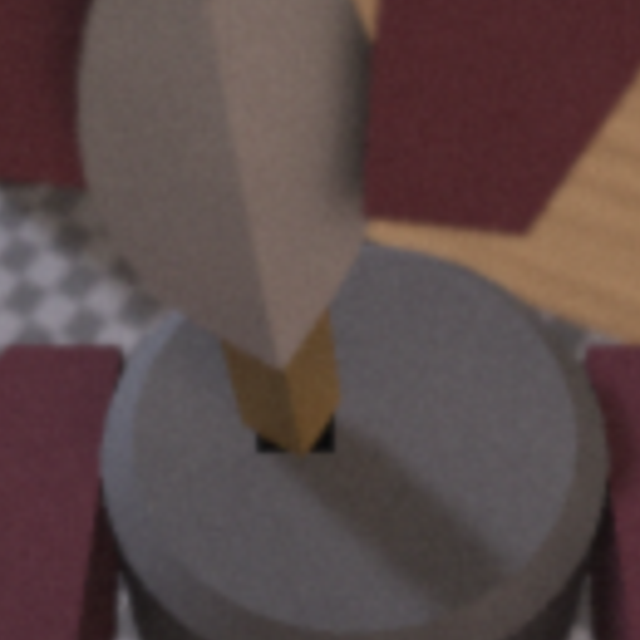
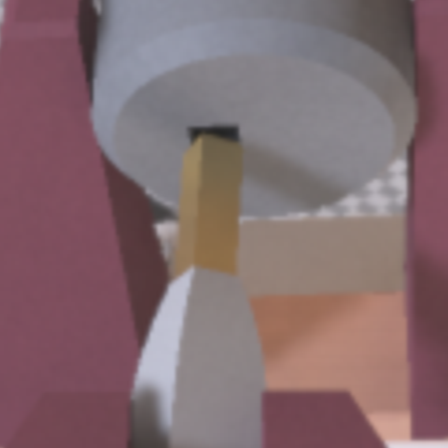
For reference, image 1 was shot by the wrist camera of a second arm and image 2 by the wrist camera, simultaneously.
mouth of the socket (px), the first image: x=295, y=419
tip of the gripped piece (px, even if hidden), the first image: x=292, y=417
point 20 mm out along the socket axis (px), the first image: x=284, y=193
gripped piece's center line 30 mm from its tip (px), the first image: x=232, y=115
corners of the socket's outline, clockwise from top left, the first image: x=257, y=385, x=335, y=385, x=335, y=453, x=255, y=453
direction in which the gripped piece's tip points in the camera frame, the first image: [0.05, 0.43, 0.90]
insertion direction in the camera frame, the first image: [0.00, 0.54, 0.84]
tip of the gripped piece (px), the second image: x=213, y=145
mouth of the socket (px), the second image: x=215, y=140
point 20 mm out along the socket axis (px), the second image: x=210, y=348
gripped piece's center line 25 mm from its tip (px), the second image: x=195, y=423
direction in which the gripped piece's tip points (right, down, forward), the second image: [0.06, -0.96, 0.26]
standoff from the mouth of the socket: 0.4 mm
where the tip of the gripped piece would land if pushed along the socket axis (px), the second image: x=213, y=141
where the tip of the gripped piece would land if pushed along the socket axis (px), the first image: x=293, y=421
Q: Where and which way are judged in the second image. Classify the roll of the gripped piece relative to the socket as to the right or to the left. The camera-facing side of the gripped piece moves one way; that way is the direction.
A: right
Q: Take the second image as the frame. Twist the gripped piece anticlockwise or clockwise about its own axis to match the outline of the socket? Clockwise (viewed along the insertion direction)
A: anticlockwise
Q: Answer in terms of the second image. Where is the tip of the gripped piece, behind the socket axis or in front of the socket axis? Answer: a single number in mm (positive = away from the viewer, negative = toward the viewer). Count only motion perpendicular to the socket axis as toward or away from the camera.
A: +0.2
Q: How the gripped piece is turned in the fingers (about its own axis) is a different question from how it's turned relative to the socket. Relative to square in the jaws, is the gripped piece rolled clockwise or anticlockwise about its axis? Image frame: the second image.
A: clockwise
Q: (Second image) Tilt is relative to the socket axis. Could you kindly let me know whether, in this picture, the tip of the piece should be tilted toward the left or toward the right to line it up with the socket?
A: The tip should be tilted toward the left.
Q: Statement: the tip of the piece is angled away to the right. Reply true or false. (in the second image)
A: true
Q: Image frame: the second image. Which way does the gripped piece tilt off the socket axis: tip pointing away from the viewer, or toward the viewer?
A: toward
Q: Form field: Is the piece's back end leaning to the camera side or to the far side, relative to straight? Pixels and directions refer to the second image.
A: The back end leans 7.6° to the far side.
